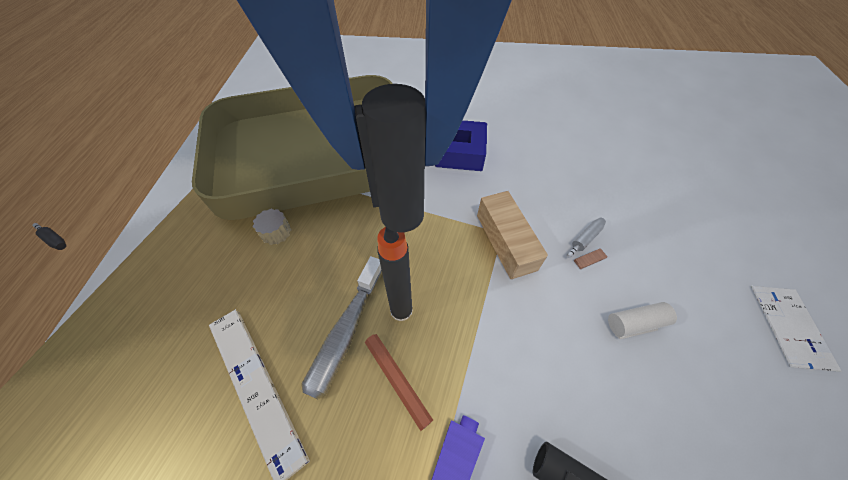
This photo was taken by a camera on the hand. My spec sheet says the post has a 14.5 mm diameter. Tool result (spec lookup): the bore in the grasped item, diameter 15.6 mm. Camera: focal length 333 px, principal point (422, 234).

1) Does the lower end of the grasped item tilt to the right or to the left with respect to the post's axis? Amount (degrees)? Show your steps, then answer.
Lower end at (402, 214)
50 mm back along its center line: (395, 116)
If it were straight, that would be at (394, 116)
The difference has a component of 0.7 px to the right
At about 3.27 px/mm, that's 0.7 / 3.27 = 0.2 mm
Its back end leans asin(0.2 / 50) = 0° that way
So: 0 degrees
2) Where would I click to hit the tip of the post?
(390, 228)
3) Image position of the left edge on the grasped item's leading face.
(380, 217)
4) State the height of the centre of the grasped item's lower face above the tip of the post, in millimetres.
10.1 mm
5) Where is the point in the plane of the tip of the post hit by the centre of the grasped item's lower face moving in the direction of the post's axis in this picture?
(403, 228)
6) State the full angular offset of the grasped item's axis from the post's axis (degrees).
0 degrees
